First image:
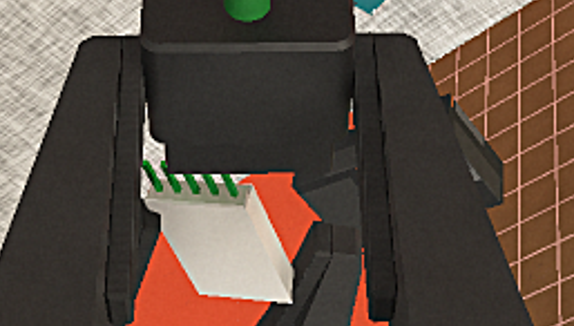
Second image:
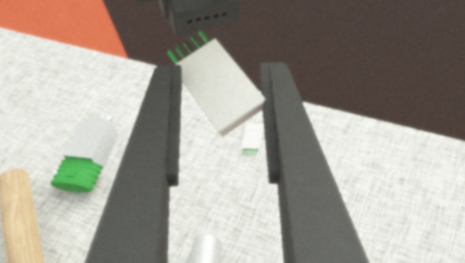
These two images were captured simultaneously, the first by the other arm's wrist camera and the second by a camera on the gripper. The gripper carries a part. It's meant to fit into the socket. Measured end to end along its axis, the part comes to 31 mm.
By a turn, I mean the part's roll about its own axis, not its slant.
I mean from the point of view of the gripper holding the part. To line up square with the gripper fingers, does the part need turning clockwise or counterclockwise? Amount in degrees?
clockwise, 15°
